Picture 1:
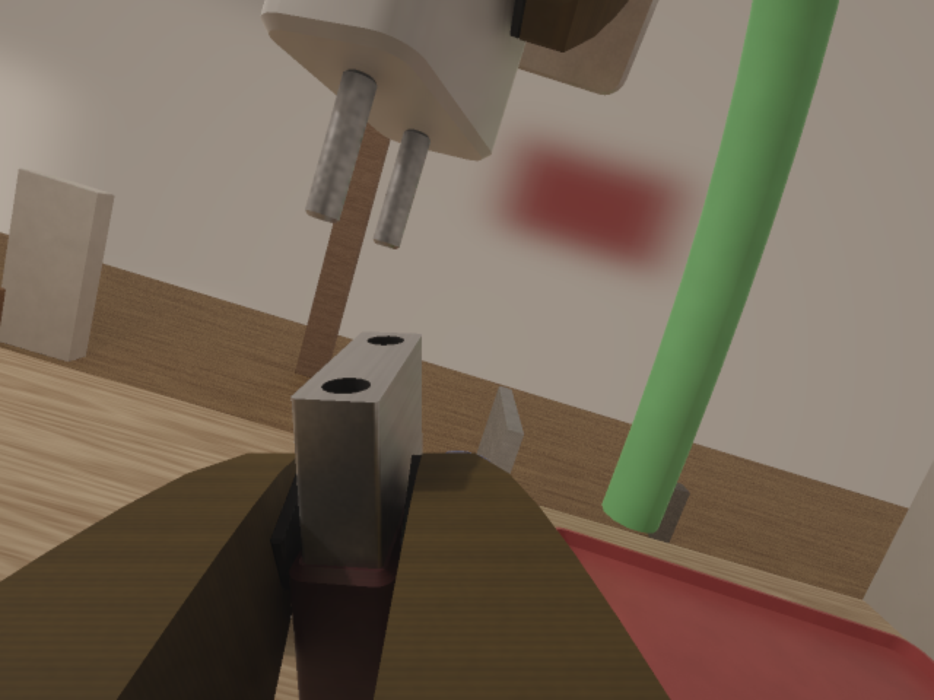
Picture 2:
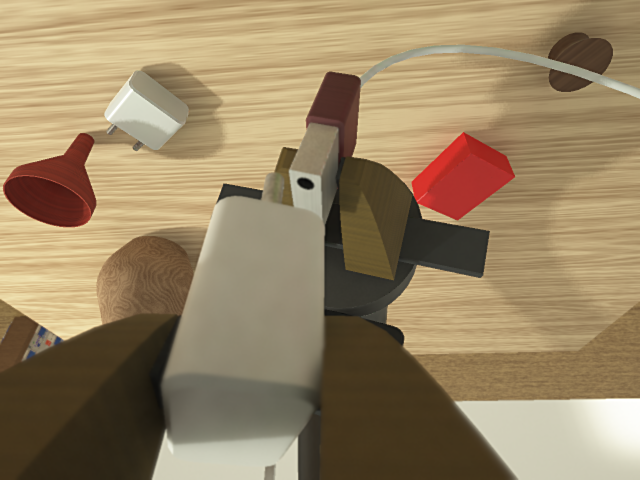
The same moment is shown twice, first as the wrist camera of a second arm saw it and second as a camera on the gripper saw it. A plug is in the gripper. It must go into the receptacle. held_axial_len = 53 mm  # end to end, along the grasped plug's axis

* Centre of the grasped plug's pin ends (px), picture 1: (356,234)
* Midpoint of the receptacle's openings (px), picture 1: (368,359)
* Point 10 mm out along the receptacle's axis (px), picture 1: (366,278)
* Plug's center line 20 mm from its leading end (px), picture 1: (396,95)
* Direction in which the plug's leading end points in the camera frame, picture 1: [-0.30, 0.95, 0.09]
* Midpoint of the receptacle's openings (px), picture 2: (307,204)
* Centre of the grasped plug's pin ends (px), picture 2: (268,207)
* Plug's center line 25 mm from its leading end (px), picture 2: (255,289)
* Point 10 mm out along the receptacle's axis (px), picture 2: (297,231)
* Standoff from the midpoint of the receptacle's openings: 14.0 mm
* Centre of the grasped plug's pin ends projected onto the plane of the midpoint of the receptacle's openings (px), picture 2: (286,167)
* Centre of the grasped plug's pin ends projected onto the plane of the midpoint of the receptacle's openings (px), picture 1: (359,329)
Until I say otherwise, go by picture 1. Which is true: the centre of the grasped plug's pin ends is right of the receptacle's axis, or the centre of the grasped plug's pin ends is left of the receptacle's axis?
Left
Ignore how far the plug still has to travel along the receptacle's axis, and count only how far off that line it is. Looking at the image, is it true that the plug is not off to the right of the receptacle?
Yes
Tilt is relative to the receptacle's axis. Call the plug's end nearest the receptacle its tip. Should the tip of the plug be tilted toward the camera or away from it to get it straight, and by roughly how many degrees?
Away from the camera, 7°
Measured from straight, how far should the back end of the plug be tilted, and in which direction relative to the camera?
7°, toward the camera
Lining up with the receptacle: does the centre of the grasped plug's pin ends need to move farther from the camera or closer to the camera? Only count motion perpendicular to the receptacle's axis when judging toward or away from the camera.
Closer
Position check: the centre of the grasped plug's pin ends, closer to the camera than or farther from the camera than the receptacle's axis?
Farther
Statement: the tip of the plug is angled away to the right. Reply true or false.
false
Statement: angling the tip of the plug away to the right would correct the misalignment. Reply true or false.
true
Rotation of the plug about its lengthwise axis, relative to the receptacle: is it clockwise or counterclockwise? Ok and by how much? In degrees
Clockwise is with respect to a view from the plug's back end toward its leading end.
14° clockwise
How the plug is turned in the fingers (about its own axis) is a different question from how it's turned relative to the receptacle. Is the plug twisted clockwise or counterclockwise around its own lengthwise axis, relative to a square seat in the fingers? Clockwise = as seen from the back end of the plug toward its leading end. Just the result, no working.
Clockwise
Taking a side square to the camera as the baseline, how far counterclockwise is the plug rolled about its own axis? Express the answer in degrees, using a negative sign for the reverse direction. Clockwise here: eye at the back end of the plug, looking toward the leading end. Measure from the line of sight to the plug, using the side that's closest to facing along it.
-30
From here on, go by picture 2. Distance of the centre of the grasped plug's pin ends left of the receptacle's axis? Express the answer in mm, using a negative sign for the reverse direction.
9.4
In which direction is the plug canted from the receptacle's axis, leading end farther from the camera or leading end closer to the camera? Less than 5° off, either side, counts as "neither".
Farther
